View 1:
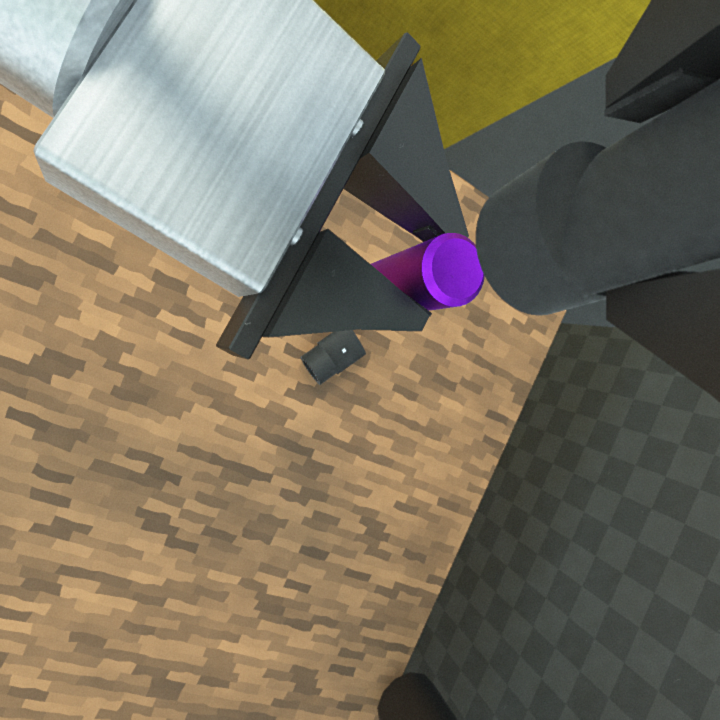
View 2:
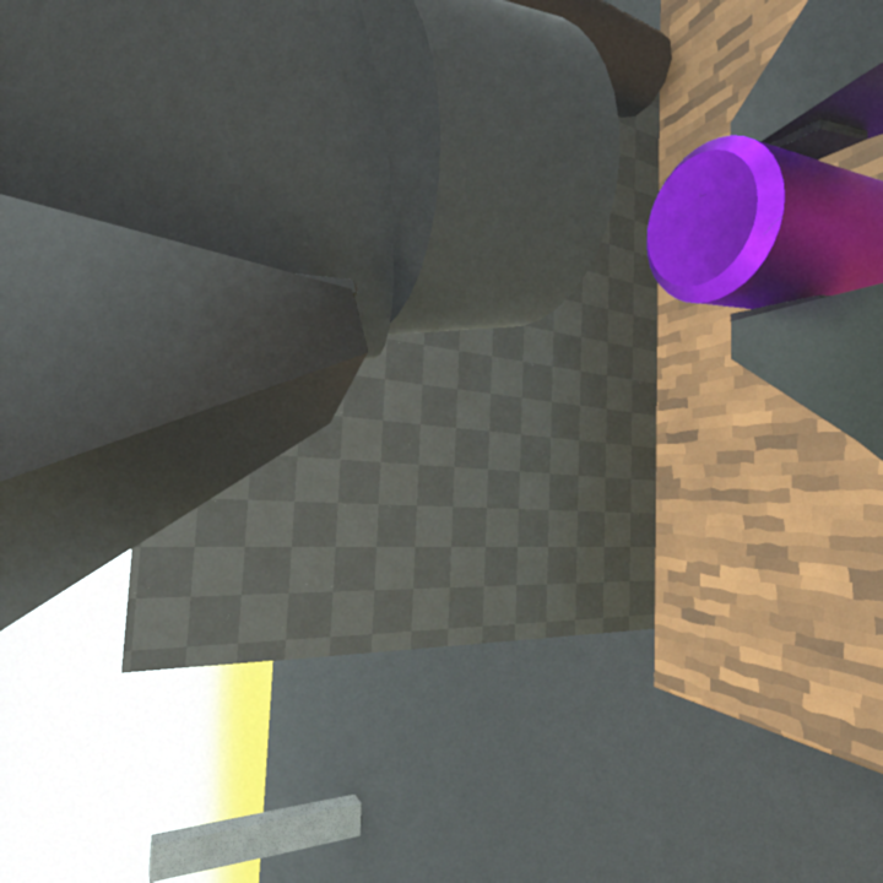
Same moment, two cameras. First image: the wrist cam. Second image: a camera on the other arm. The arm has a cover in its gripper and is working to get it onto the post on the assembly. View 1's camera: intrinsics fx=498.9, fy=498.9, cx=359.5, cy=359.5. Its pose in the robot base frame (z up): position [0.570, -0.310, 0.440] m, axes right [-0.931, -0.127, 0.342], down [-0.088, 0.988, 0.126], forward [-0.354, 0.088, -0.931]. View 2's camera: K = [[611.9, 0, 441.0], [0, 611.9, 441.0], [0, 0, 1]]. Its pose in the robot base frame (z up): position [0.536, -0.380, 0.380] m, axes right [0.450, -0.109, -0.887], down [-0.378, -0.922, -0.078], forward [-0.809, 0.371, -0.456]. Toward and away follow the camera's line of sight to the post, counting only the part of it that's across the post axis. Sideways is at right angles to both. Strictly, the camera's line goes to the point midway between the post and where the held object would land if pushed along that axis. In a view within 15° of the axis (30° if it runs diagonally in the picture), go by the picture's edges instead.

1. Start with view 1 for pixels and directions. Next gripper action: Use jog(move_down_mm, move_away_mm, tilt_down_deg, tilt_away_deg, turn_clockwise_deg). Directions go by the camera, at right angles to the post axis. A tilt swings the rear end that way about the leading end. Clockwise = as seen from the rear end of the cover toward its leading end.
jog(-0.1, -0.2, 7, -2, 0)
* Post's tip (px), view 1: x=458, y=268
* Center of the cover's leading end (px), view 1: x=531, y=249
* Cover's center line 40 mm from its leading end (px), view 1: x=712, y=166
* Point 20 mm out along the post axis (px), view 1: x=503, y=256
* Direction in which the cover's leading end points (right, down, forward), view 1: [-0.37, 0.11, 0.92]
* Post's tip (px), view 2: x=697, y=220
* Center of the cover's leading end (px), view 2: x=511, y=183
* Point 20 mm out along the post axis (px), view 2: x=579, y=195
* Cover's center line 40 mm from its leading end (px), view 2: x=91, y=144
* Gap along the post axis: 29.4 mm
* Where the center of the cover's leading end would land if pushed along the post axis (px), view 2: x=695, y=221
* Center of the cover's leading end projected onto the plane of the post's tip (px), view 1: x=459, y=268
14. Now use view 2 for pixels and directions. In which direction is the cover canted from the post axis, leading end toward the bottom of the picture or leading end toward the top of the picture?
Up
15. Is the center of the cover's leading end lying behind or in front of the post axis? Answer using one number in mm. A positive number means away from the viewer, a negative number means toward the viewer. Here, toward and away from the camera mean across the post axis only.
0.2
